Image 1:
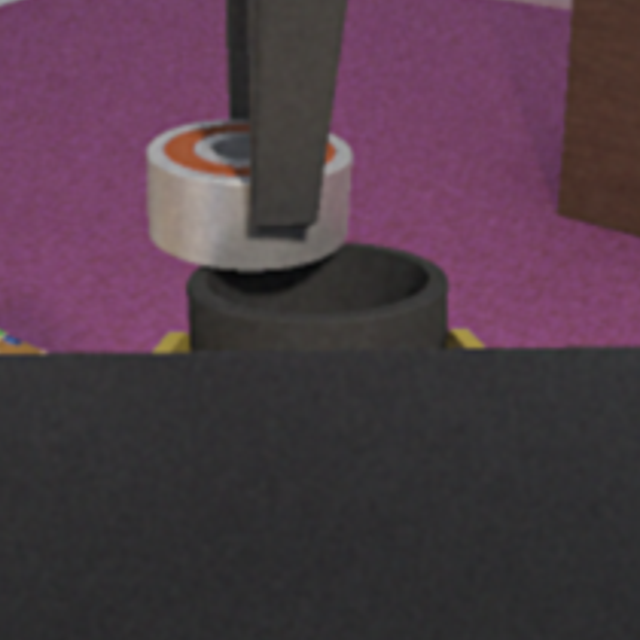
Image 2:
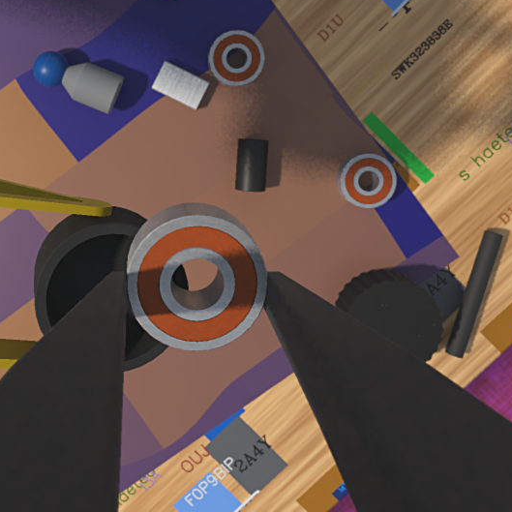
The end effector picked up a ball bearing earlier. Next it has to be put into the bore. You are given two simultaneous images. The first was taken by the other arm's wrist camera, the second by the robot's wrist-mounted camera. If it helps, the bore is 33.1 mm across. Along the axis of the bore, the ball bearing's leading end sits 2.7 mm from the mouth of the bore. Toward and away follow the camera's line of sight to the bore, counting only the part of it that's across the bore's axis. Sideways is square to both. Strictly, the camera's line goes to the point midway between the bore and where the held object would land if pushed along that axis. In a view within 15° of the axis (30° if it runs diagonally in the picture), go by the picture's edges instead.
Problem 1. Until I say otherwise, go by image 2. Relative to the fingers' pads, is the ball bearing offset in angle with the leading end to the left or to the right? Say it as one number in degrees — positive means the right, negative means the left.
0
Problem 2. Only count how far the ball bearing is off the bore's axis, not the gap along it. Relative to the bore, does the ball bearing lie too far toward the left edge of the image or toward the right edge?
It lies too far toward the right edge.
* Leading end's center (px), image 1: [248, 227]
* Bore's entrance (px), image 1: [317, 275]
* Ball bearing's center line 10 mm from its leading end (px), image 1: [249, 169]
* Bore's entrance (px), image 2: [113, 299]
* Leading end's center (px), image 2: [192, 266]
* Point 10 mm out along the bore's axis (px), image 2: [117, 312]
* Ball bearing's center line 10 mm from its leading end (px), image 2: [196, 279]
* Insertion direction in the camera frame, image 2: [-0.14, -0.13, 0.98]
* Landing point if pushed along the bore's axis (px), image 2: [190, 263]
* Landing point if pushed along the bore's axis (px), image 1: [248, 243]
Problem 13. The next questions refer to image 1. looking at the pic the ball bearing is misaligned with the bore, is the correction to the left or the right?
to the right
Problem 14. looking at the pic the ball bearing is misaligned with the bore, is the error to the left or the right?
to the left
